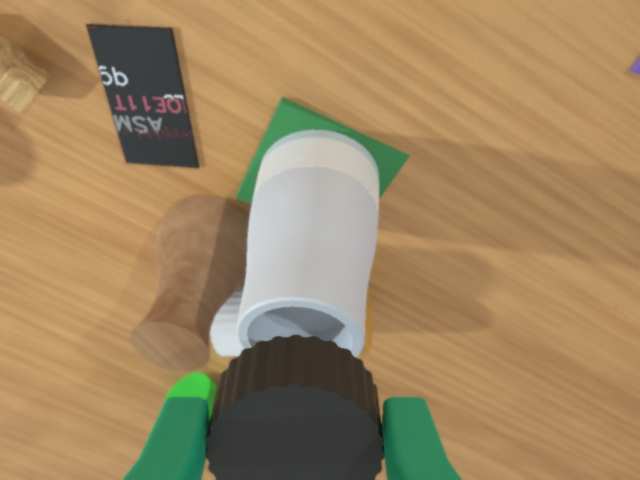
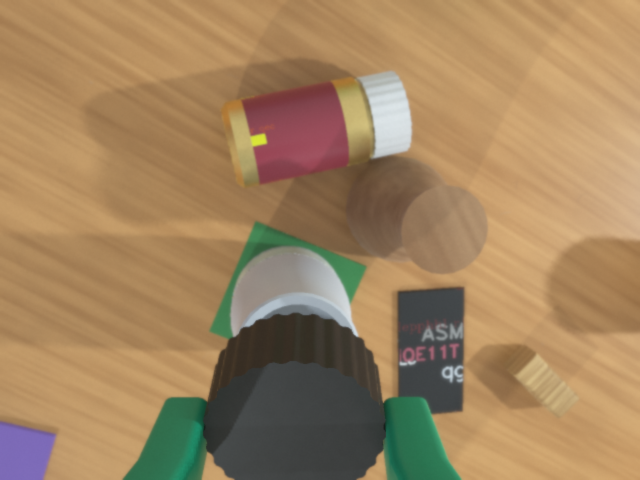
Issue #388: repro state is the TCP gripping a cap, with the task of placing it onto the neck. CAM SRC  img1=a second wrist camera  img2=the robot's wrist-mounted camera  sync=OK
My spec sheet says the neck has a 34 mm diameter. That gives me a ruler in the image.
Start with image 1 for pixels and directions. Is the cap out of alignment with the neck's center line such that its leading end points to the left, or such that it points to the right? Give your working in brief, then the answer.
Leading end at (297, 401)
10 mm back along its center line: (295, 430)
If it were straight, that would be at (292, 439)
The difference has a component of 2.2 px to the right
At about 4.33 px/mm, that's 2.2 / 4.33 = 0.5 mm
Its rear end leans asin(0.5 / 10) = 3° that way, so its leading end points to the left
Final answer: left

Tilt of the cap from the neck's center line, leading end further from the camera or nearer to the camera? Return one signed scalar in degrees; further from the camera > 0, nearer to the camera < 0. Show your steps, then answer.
If it were straight, the cap would be seen about 60° from end-on
It's seen about 41° from end-on
Its rear end leans 60 - 41 = 19° nearer to the camera, so its leading end points further from the camera
Final answer: 19

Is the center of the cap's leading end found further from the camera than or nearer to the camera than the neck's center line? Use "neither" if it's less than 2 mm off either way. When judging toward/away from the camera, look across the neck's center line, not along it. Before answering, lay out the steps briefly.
Image 1: leading end at (297, 401), neck at (299, 339)
Image 2: leading end at (296, 381), neck at (297, 355)
Let g be the gap along the axis, d the offset away from image 1's camera, and s the offset to the right in image 1
s ≈ 1.1 mm
In image 1 it looks 14.8 mm out along the axis: 0.82 g + 0.57 d = 14.8
In image 2 it looks 6.0 mm out along the axis: 0.32 g - 0.92 d - 0.23 s = 6.0
Solving: g = 18.3 mm, d = -0.4 mm
Final answer: neither

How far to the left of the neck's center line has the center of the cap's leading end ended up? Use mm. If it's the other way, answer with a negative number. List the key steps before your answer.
Leading end at (297, 401), neck at (299, 339)
Gap along the axis ≈ 18.4 mm
Pushed straight on, it lands at (304, 338)
Its miss has a component of 4.4 px to the right
Scale that way ≈ 3.81 px/mm
Offset = 4.4 / 3.81 = 1.2 mm
Final answer: -1.2
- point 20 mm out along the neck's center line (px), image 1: (291, 407)
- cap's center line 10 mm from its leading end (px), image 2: (295, 410)
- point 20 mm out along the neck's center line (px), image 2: (302, 381)
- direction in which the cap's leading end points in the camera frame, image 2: [0.00, -0.46, 0.89]
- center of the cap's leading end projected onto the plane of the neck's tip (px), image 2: (293, 357)
